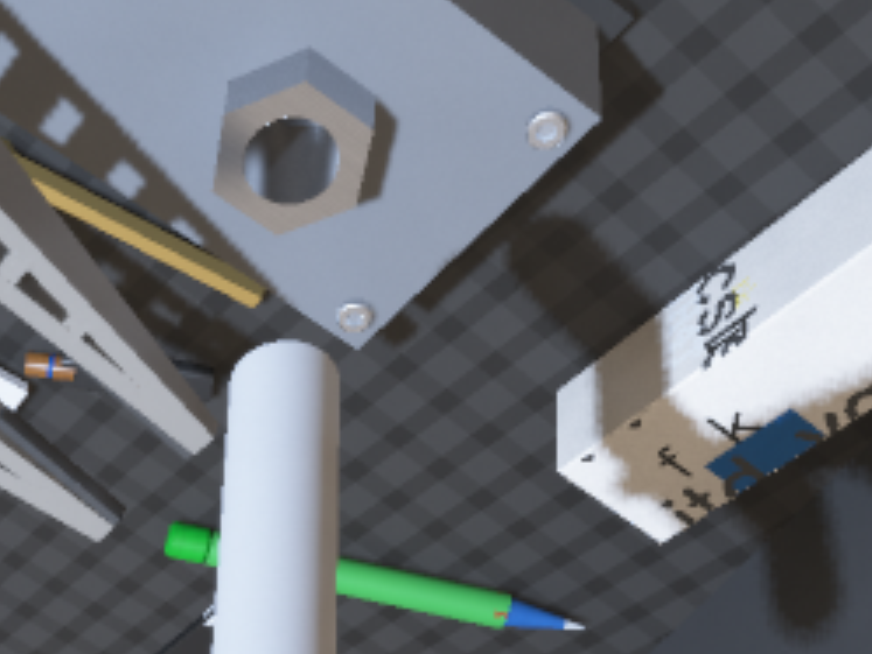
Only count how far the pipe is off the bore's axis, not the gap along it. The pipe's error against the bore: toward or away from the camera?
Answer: Toward

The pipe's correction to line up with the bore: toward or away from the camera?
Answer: Away

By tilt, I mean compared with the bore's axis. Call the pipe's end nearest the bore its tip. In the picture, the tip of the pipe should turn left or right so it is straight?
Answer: right

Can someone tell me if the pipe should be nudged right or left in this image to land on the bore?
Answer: It should be nudged left.

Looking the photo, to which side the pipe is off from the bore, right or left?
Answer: Right

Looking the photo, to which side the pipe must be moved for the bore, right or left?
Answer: Left
